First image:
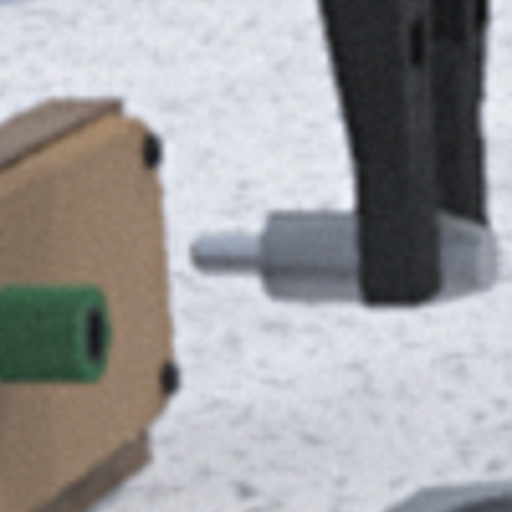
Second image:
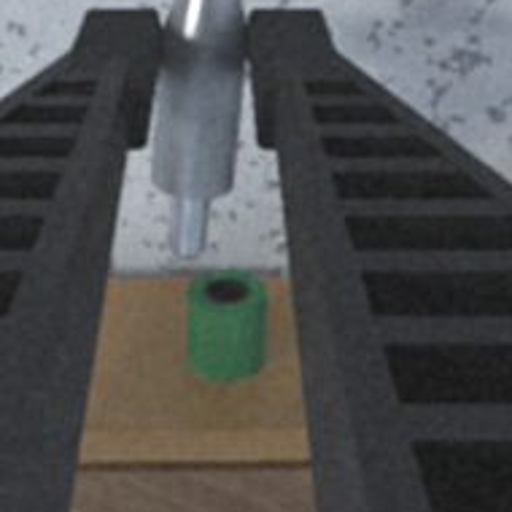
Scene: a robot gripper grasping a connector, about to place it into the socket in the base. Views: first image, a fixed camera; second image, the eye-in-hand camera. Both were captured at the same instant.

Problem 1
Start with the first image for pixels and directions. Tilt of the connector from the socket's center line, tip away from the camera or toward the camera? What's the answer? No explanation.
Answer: away
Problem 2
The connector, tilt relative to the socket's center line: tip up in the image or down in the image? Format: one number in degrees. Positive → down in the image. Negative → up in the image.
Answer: -1
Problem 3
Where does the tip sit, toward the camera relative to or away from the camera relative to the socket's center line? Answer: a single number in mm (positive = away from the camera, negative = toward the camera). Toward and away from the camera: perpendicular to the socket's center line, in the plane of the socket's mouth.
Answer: 4
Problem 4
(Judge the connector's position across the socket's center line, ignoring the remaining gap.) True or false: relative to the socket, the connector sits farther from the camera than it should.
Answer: True
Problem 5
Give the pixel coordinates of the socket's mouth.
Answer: (94, 334)
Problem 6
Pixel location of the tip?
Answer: (196, 254)
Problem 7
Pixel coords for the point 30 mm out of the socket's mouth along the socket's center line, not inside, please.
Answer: (322, 334)
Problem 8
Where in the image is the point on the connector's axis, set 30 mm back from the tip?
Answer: (418, 259)
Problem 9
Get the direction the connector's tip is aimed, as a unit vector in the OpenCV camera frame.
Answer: [-0.92, 0.00, 0.39]
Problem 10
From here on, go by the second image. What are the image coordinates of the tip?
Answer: (185, 251)
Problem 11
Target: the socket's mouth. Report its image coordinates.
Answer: (226, 290)
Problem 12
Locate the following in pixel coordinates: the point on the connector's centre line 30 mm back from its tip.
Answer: (204, 49)
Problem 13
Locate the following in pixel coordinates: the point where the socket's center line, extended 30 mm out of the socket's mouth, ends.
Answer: (227, 109)
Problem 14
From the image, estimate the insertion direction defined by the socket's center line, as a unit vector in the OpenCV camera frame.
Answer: [0.00, 0.95, 0.33]
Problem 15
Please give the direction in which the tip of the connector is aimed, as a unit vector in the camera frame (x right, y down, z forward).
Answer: [-0.09, 0.94, 0.32]
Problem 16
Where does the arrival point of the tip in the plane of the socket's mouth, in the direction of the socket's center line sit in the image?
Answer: (186, 324)
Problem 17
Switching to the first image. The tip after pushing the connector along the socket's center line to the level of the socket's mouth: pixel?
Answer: (105, 254)
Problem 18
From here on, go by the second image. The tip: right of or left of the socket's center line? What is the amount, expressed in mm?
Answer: left, 6 mm
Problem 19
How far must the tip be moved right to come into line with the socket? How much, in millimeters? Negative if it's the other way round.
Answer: 6
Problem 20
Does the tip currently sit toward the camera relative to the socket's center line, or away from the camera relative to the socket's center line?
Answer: toward
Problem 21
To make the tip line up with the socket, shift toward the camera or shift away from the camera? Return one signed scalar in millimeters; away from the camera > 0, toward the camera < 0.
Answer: 9
